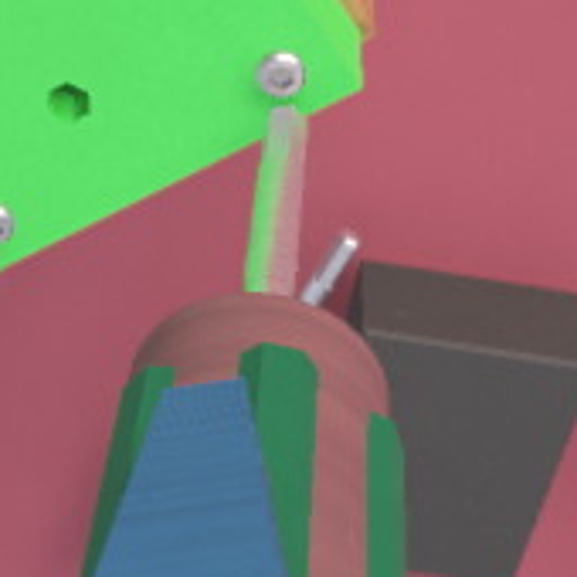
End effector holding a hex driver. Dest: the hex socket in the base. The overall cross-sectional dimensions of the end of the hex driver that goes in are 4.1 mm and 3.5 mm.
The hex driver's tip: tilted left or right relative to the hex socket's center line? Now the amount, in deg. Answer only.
2° right

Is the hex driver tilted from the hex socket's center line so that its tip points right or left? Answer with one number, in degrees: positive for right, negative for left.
2

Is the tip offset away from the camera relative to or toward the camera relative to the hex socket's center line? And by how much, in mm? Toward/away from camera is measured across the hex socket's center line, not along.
3 mm toward

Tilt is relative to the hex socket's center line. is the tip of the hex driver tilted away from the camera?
yes

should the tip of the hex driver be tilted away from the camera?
no

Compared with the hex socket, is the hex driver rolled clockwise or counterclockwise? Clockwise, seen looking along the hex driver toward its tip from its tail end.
Clockwise

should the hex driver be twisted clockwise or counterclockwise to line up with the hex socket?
counterclockwise
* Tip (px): [286, 122]
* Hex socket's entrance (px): [68, 102]
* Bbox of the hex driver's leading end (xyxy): [266, 104, 307, 139]
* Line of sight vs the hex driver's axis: 28°
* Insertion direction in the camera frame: [0.08, -0.57, 0.82]
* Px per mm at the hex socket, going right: 10.3
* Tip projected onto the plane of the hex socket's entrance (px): [286, 108]
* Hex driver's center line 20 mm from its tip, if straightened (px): [282, 248]
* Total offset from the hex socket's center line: 21 mm
